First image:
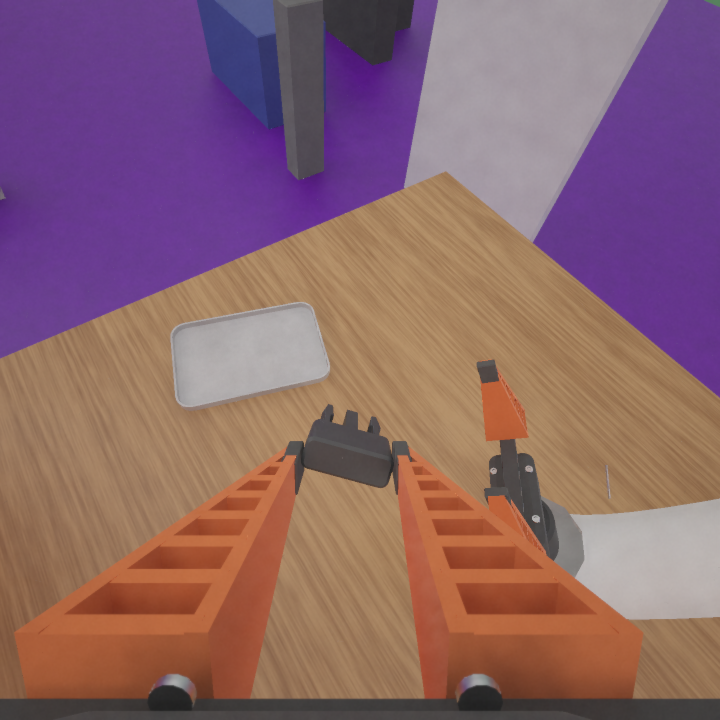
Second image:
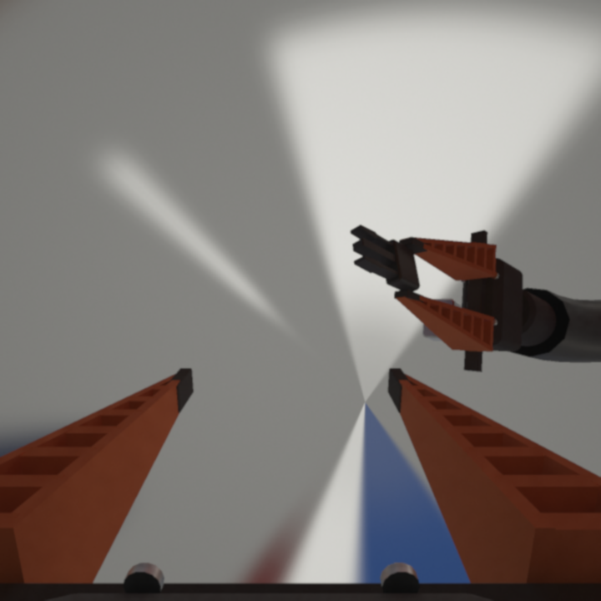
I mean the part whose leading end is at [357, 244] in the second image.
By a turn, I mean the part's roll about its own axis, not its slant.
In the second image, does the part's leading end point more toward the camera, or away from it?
Toward
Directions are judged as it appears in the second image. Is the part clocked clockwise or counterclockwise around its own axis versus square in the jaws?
Counterclockwise
